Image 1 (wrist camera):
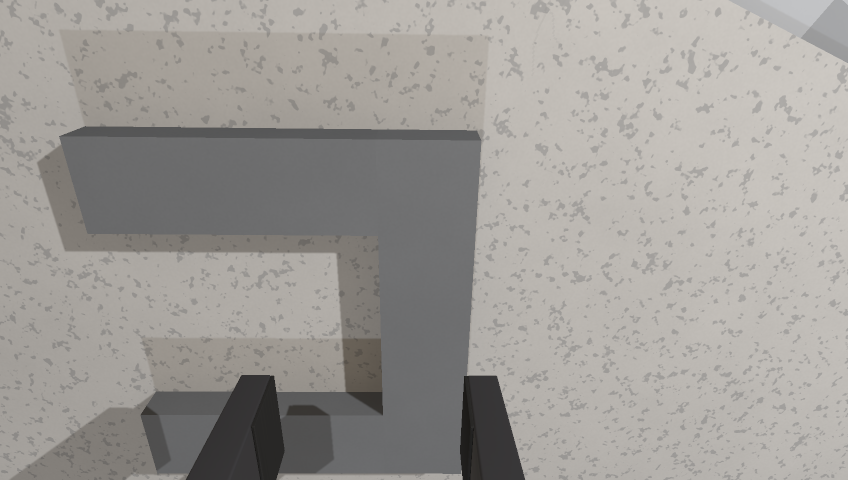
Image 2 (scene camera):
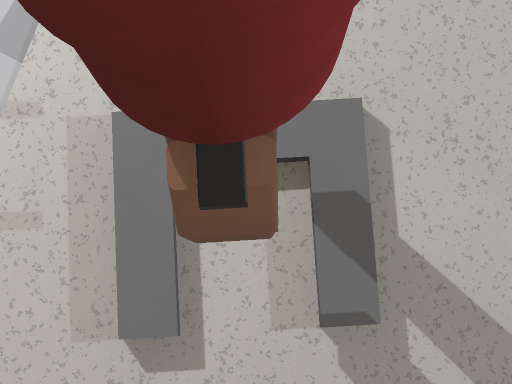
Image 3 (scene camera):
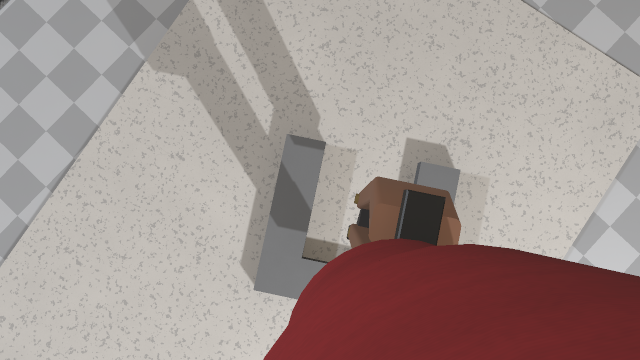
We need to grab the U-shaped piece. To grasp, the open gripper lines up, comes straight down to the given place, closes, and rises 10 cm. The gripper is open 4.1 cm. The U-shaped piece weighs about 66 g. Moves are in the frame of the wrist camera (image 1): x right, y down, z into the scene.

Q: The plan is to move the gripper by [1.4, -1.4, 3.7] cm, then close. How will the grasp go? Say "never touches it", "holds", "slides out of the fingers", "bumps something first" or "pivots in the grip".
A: holds

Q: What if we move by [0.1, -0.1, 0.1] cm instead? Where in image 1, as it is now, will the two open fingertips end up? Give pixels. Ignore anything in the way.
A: [287, 407] and [467, 407]

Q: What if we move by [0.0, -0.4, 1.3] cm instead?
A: [294, 380] and [457, 380]

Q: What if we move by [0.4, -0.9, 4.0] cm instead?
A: [331, 339] and [466, 340]
